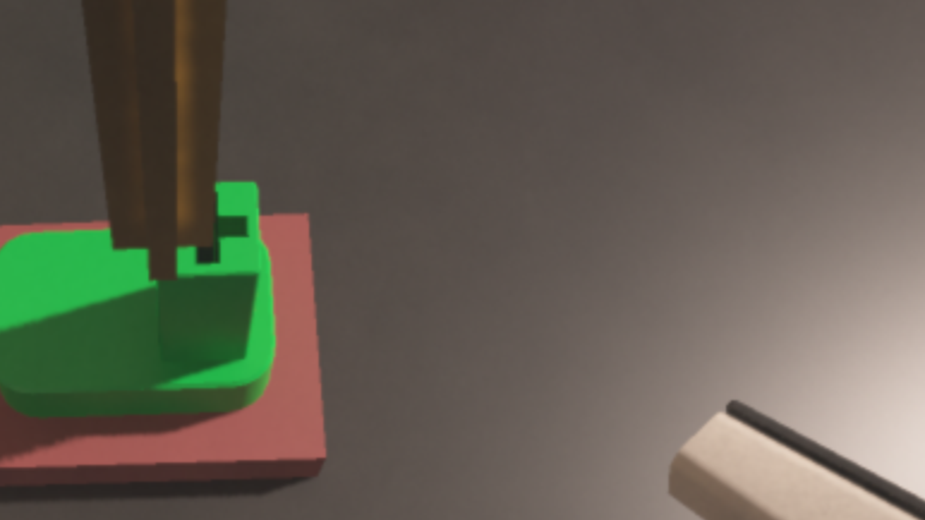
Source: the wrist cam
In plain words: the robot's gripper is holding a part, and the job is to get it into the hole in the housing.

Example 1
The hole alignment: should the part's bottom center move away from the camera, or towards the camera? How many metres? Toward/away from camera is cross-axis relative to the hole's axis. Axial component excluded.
Away, 0.020 m
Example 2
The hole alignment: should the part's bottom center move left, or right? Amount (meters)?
Right, 0.007 m
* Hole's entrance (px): (206, 227)
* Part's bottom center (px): (161, 237)
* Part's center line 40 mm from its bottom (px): (155, 32)
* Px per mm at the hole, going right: 5.7
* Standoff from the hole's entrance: 0.030 m
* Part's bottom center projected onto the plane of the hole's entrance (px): (164, 330)
